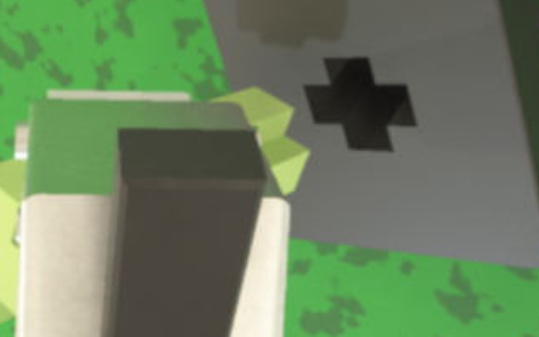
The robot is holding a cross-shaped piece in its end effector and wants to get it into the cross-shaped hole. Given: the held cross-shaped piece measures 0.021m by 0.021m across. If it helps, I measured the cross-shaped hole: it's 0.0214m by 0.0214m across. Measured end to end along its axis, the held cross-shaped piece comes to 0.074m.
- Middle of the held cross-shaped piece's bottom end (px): (257, 143)
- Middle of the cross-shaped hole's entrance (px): (358, 105)
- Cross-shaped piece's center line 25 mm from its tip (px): (185, 171)
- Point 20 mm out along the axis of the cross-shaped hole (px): (318, 161)
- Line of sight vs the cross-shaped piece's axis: 33.3°
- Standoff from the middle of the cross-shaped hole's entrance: 12.6 mm
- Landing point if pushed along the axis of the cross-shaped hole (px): (283, 110)
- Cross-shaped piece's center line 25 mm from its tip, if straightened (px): (196, 217)

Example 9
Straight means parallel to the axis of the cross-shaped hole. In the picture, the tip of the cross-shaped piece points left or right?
right

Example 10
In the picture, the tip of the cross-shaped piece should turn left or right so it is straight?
left

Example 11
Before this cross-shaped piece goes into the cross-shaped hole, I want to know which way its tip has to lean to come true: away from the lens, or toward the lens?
Toward the lens

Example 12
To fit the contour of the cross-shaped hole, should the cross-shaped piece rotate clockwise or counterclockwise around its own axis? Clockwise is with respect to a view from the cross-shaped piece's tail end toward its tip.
Counterclockwise

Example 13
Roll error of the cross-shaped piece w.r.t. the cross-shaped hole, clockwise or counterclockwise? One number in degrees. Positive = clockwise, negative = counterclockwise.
27.8

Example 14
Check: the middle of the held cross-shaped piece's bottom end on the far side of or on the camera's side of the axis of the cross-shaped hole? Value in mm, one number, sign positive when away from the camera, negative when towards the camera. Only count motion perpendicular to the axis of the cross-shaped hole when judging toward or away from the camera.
12.9

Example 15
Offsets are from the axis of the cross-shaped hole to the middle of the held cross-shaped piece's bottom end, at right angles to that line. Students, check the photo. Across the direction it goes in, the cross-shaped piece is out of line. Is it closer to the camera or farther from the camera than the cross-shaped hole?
Farther

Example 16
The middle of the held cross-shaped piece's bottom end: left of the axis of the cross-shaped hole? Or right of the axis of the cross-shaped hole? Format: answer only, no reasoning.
Left

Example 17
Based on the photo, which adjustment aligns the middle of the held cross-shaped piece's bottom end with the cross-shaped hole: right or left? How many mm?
11.0 mm right
